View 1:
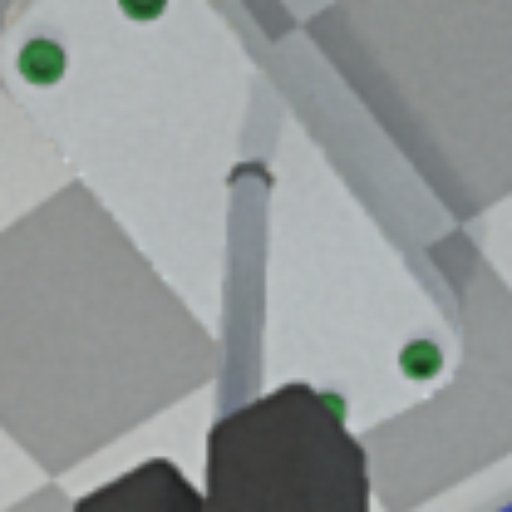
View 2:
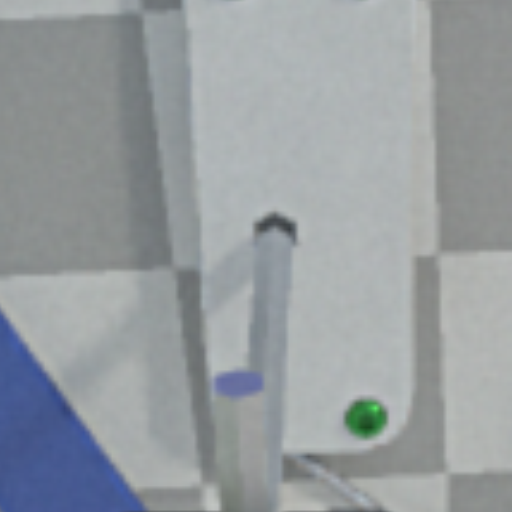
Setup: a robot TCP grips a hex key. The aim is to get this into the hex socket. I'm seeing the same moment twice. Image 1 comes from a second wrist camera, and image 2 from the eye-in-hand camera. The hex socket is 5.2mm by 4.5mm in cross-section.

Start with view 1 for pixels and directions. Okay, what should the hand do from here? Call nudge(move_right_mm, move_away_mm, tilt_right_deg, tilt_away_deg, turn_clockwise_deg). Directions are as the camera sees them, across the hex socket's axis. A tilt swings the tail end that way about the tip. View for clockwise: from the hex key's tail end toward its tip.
nudge(0.1, 0.0, 0, 0, 0)
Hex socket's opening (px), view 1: (251, 180)
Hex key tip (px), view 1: (249, 189)
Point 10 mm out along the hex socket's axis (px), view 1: (248, 226)
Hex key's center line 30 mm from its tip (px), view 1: (241, 342)
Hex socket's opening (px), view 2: (274, 234)
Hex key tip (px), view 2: (274, 244)
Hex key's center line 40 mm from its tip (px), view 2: (261, 450)
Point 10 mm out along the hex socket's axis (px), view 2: (271, 279)
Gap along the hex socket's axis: 2.1 mm
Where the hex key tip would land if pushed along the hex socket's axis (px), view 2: (275, 235)
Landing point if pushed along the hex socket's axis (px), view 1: (250, 180)
